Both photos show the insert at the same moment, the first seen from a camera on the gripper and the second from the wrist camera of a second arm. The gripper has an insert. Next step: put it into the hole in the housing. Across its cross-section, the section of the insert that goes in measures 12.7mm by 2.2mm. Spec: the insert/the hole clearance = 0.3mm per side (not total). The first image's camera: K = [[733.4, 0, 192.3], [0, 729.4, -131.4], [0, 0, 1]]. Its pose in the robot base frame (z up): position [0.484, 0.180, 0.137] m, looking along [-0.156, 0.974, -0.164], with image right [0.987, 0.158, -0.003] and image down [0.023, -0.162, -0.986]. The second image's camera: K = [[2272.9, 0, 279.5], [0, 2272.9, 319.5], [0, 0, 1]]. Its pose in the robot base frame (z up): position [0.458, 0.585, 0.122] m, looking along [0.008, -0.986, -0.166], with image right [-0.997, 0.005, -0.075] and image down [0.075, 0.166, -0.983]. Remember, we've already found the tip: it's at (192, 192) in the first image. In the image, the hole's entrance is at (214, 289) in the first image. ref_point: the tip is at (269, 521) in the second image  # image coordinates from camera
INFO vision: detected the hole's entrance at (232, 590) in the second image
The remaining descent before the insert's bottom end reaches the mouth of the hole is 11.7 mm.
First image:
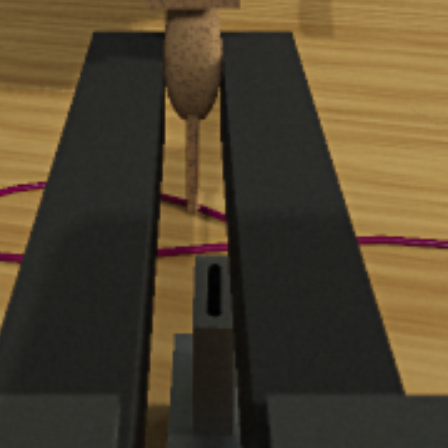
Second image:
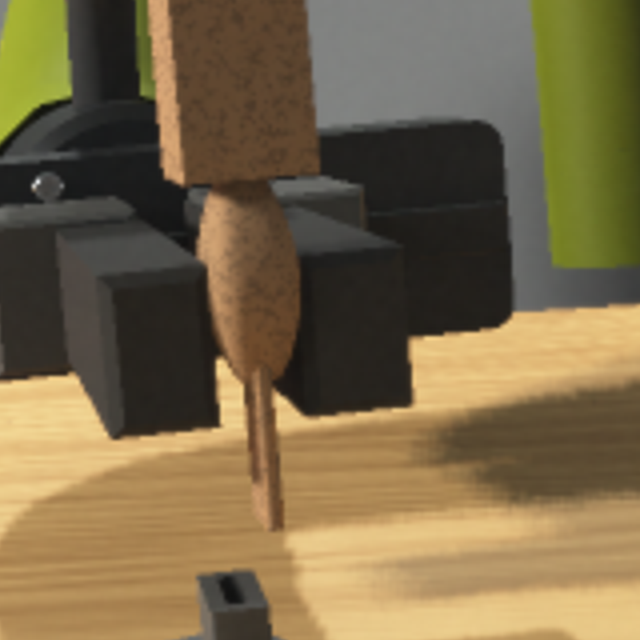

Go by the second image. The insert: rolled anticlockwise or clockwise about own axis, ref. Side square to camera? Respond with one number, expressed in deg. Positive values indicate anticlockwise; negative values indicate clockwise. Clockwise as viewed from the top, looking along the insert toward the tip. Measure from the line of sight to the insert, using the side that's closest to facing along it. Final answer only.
8
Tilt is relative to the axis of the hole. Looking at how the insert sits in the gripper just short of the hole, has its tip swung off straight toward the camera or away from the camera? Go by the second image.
Its tip has swung 2° toward the camera.
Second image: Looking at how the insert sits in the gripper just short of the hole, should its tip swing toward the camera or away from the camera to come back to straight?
Its tip should swing 2° away from the camera.
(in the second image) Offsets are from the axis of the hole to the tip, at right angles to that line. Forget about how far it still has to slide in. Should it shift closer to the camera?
No
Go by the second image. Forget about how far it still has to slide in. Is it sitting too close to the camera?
Yes
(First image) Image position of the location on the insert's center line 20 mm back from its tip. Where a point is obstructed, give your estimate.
(192, 99)
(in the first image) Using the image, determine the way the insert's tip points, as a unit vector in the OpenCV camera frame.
[0.00, 0.98, 0.21]
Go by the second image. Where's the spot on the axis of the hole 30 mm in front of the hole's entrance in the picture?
(213, 364)
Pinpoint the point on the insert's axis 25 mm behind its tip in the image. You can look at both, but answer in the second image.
(252, 322)
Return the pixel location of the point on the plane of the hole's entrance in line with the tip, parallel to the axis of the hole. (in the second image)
(276, 611)
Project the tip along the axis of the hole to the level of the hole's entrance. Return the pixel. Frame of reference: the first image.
(192, 245)
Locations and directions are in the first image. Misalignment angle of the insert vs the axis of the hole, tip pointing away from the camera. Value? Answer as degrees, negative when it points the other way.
2
